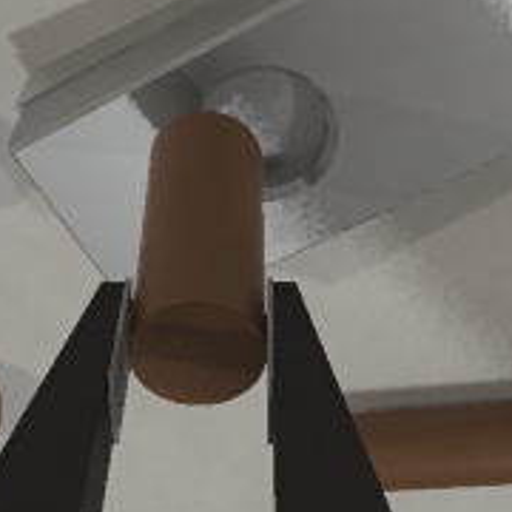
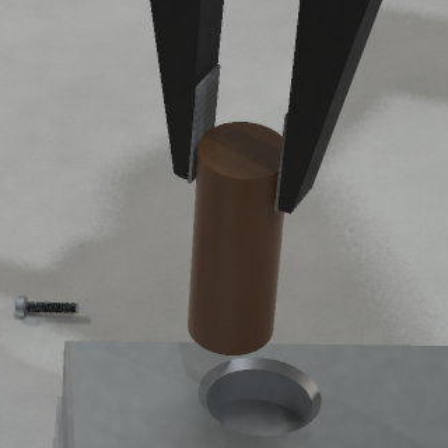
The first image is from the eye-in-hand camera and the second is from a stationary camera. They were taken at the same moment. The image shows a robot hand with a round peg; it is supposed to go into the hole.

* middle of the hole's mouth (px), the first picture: [263, 135]
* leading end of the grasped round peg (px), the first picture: [206, 159]
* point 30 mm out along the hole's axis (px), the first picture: [263, 214]
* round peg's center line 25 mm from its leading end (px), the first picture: [202, 242]
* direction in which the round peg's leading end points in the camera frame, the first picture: [-0.02, -0.59, 0.80]
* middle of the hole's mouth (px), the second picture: [259, 395]
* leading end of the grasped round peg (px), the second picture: [230, 326]
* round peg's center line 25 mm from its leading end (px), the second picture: [236, 244]
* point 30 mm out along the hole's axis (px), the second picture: [271, 293]
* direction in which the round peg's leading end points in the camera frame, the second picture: [-0.10, 0.72, 0.69]
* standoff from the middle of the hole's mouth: 15.0 mm
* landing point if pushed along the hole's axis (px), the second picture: [225, 375]
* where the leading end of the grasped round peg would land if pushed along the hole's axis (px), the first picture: [209, 123]

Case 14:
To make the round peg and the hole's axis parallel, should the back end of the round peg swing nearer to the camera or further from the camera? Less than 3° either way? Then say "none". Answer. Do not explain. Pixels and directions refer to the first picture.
nearer

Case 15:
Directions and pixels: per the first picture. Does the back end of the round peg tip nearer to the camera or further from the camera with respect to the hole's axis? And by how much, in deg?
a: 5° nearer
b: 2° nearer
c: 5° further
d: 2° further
c

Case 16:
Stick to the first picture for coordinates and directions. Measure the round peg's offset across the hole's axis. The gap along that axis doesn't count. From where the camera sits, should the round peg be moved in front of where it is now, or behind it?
behind

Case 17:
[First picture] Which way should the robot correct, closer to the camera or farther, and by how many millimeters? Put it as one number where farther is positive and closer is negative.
+2.1 mm

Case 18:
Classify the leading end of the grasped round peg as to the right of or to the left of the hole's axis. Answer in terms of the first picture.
left

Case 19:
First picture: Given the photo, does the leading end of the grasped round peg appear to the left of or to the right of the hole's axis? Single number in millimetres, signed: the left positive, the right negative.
10.3

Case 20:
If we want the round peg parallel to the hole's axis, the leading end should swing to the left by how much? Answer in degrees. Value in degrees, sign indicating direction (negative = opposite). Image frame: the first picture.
-1

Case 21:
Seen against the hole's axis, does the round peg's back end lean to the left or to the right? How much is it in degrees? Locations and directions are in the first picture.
1° right

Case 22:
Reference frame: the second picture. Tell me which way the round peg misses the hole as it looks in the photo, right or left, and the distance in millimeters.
Left, 8.6 millimeters

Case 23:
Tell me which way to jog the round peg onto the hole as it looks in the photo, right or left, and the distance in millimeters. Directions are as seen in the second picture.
Right, 8.6 millimeters
